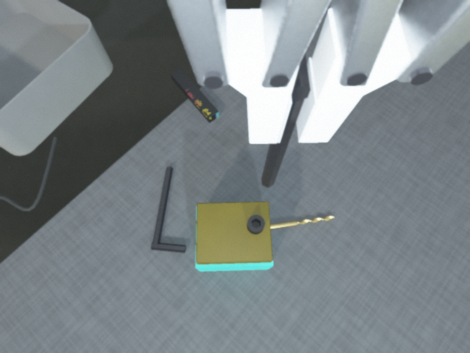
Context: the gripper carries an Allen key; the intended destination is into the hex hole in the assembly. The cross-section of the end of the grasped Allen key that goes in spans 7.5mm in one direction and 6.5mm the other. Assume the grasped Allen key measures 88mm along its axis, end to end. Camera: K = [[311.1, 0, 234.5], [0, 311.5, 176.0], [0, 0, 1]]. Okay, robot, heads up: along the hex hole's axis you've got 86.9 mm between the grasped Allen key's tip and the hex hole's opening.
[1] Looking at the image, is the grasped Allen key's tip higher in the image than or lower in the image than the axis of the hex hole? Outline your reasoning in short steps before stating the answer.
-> Tip at (267, 181), hex hole at (256, 223)
Gap along the axis ≈ 86.9 mm
Pushed straight in, it lands at (256, 219)
Its miss has a component of 4.2 px toward the top of the picture
Scale that way ≈ 1.22 px/mm
Offset = 4.2 / 1.22 = 3.4 mm
Answer: Higher
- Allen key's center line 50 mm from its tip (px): (280, 138)
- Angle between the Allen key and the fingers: 0°
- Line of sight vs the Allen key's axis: 21°
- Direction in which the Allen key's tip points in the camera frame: [-0.01, 0.36, 0.93]
